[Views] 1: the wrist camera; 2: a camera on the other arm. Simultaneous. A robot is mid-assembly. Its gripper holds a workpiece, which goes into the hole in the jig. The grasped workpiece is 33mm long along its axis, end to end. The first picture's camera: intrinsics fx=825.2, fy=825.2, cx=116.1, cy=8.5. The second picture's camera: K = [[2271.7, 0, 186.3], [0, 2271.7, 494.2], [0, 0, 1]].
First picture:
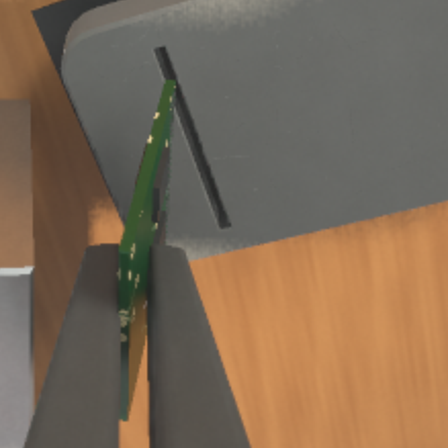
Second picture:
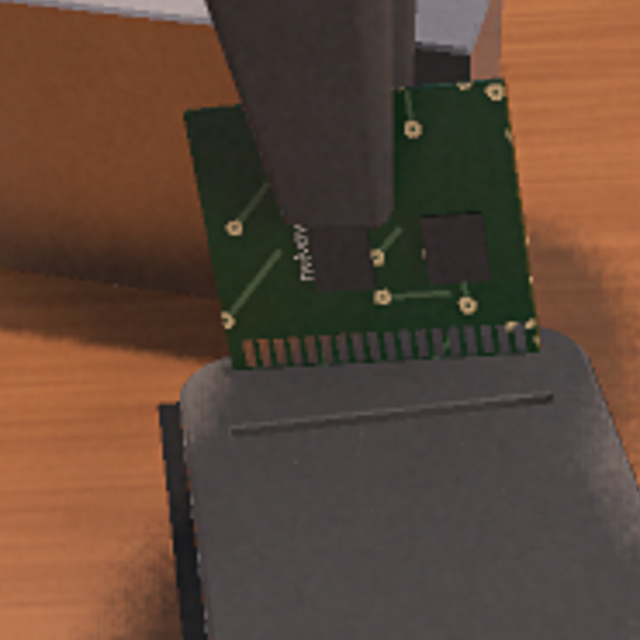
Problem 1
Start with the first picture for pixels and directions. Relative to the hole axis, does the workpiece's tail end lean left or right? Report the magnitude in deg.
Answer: Left, 11°
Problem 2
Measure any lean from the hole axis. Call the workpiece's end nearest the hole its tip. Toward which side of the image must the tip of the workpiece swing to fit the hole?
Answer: Left
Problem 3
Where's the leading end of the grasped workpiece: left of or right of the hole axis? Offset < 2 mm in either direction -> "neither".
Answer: Left
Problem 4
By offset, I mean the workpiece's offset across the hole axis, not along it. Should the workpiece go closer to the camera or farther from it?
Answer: Closer
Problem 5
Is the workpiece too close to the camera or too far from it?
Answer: Too far
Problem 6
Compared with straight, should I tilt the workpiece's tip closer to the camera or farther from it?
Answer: Farther from the camera.
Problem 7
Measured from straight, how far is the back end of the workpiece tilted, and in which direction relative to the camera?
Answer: 9°, away from the camera
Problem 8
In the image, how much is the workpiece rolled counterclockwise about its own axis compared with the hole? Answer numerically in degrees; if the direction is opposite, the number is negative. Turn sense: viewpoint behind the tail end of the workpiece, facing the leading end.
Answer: -20
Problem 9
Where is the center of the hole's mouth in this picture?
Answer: (194, 143)
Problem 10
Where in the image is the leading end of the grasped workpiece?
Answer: (166, 168)
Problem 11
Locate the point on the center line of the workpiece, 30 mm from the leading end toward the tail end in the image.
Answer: (128, 323)
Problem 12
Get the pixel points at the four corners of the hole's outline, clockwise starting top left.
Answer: (153, 50), (164, 46), (230, 228), (220, 230)
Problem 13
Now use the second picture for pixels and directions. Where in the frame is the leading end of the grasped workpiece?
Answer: (383, 359)
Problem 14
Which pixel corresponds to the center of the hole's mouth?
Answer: (391, 414)
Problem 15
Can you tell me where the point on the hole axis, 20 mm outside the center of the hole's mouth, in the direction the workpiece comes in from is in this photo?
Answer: (386, 274)
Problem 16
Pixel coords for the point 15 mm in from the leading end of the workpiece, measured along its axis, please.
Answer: (364, 244)
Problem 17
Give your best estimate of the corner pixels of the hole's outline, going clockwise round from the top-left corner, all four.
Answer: (231, 427), (549, 392), (552, 401), (232, 436)
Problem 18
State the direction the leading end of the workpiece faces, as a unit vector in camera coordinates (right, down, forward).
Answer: [0.19, 0.90, 0.40]
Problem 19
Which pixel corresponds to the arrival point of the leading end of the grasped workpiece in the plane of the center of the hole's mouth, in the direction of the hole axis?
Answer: (384, 391)
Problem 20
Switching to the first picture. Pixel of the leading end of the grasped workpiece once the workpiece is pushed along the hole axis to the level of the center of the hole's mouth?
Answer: (165, 151)
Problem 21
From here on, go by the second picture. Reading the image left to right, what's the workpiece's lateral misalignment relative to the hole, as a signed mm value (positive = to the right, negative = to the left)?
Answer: -0.7 mm
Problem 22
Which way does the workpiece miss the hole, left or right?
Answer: left
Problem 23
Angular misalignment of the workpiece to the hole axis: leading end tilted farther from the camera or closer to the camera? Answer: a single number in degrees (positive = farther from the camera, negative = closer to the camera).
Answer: -12
